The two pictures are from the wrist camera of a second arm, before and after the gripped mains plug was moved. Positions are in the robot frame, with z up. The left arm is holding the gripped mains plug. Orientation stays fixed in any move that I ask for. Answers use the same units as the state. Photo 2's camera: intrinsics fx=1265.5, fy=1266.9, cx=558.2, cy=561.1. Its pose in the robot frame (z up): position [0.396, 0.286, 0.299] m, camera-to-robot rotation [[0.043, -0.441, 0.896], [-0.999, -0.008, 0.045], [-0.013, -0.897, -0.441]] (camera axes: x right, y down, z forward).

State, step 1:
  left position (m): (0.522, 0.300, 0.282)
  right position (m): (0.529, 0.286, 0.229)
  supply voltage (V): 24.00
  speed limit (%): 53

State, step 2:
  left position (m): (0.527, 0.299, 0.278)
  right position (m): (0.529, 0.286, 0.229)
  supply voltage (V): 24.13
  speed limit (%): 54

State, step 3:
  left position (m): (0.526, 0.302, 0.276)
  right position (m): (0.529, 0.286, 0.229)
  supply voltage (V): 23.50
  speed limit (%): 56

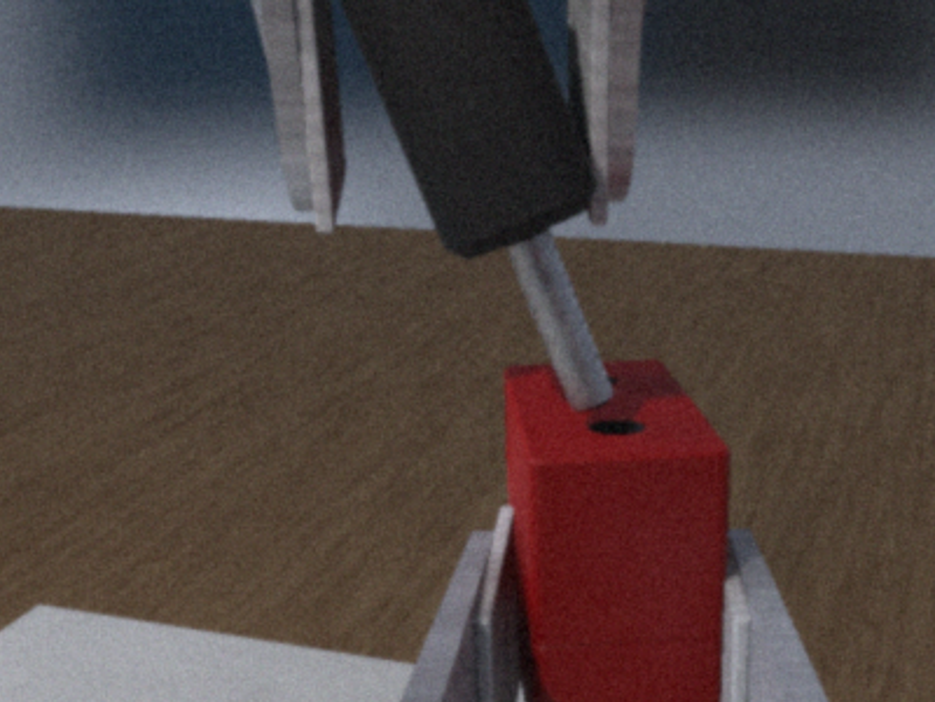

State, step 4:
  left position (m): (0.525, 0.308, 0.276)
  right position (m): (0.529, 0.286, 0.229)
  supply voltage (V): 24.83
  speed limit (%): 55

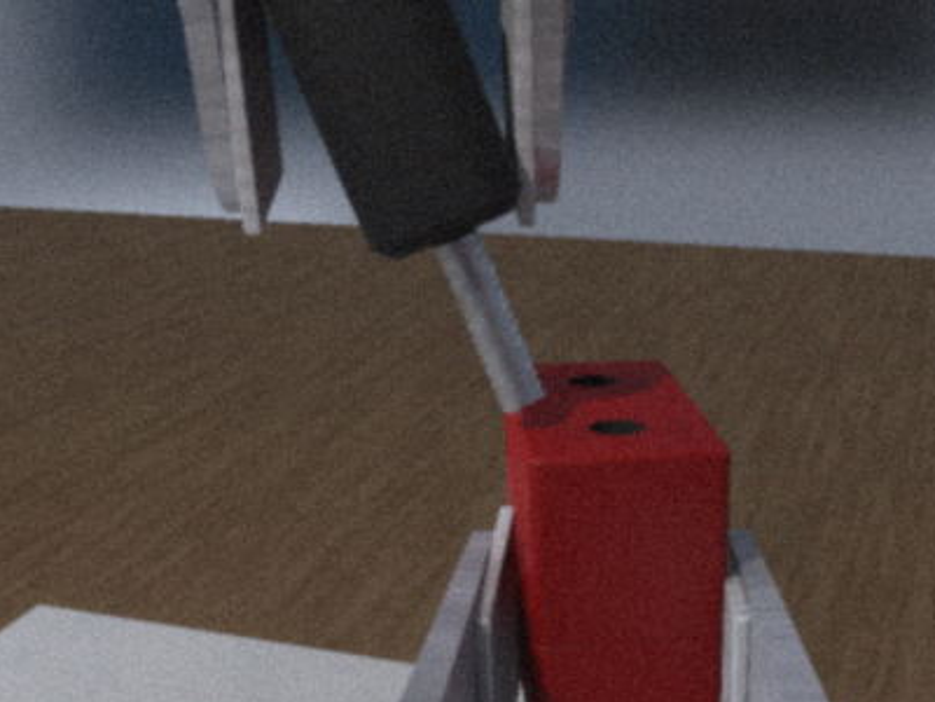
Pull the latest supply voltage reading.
24.83 V
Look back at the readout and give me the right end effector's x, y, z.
(0.529, 0.286, 0.229)
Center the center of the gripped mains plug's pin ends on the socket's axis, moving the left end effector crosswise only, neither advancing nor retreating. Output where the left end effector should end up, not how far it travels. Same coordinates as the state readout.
(0.525, 0.299, 0.276)
